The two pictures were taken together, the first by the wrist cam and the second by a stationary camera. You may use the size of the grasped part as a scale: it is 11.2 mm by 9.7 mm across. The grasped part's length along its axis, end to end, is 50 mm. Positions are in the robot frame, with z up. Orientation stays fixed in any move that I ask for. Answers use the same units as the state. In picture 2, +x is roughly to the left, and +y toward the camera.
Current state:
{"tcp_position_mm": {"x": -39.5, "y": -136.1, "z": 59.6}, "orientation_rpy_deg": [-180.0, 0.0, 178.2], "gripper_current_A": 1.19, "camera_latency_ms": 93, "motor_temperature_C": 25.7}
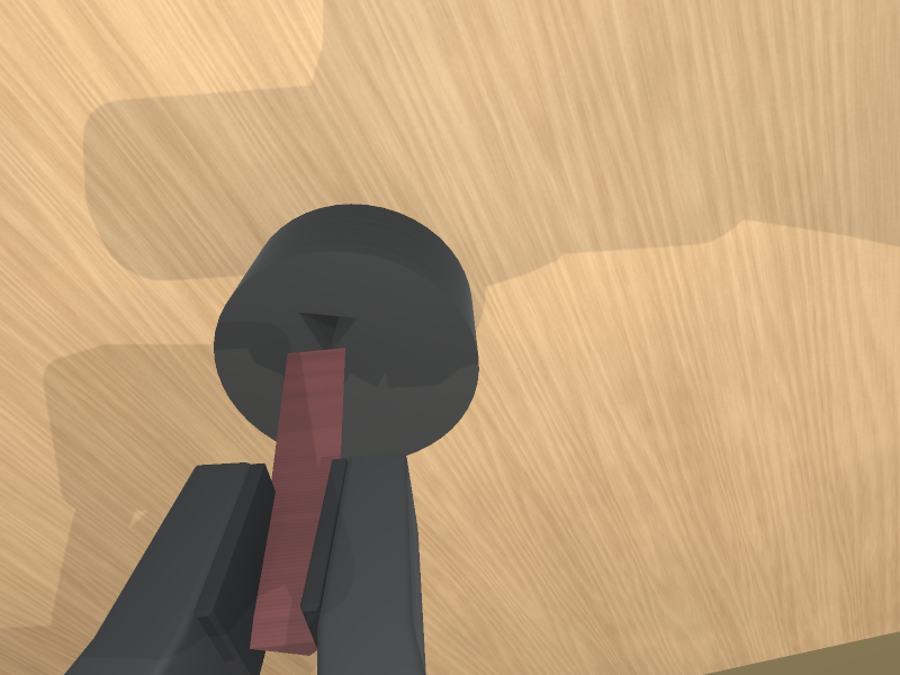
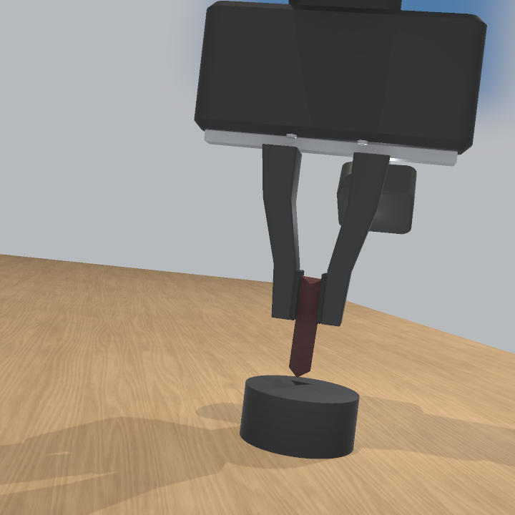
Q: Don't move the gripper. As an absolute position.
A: {"x": -39.5, "y": -136.1, "z": 59.6}
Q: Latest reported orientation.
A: [-180.0, 0.0, 178.2]
